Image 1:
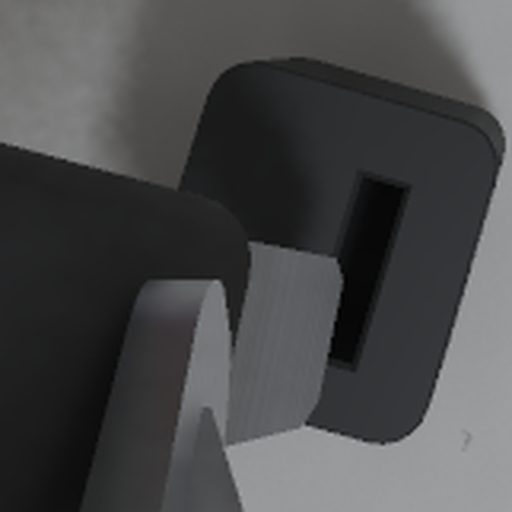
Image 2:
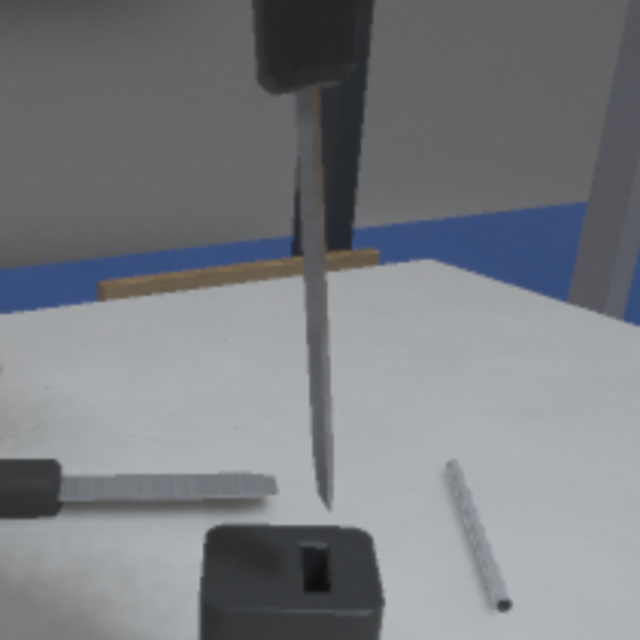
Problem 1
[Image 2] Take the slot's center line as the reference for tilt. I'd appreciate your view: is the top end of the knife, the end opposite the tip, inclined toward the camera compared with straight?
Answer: No

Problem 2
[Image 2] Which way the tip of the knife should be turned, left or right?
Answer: It should be turned to the left.

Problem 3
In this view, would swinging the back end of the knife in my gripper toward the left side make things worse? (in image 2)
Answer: Yes

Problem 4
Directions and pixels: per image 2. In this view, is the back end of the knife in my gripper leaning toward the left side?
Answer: Yes

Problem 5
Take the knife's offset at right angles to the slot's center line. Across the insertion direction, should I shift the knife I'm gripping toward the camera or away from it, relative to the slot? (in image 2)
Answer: I should shift it away from the camera.

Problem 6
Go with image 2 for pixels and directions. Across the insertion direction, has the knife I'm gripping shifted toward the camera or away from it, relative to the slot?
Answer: It has shifted toward the camera.

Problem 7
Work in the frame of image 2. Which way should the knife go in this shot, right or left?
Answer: It should go left.

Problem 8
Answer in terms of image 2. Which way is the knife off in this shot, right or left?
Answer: It's off to the right.
